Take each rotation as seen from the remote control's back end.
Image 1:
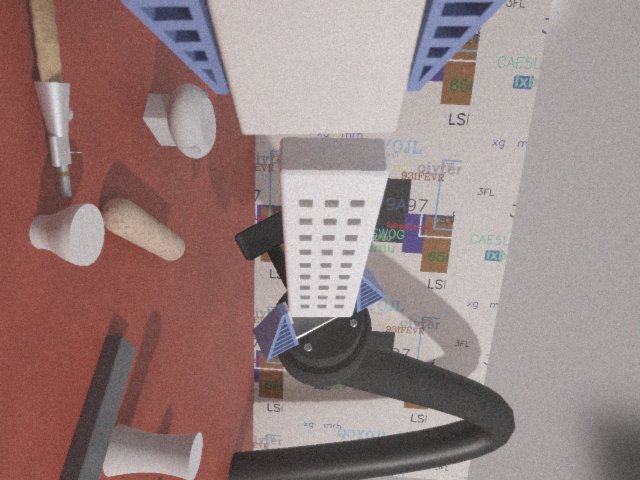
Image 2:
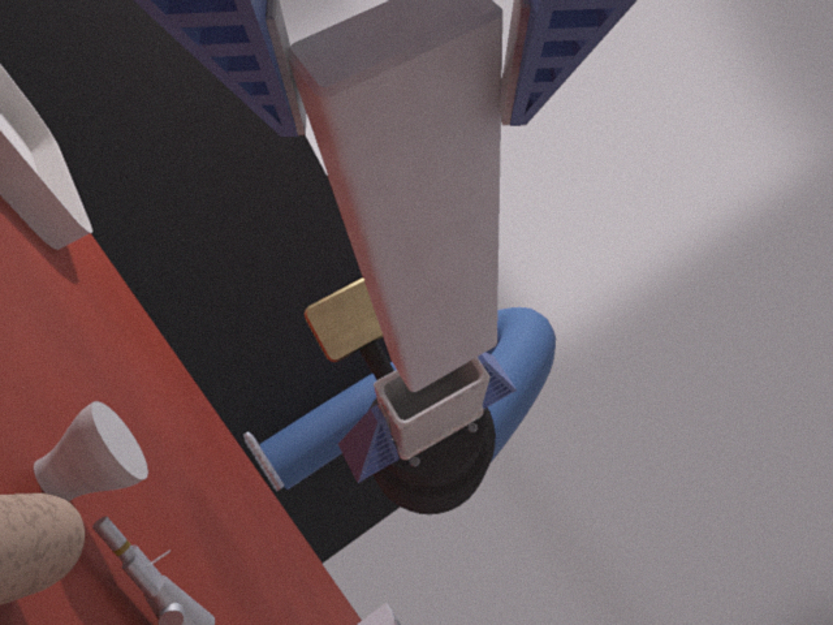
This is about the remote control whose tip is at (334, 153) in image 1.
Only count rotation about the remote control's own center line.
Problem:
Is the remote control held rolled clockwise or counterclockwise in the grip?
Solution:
counterclockwise
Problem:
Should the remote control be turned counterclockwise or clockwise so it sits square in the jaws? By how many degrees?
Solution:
clockwise, 27°
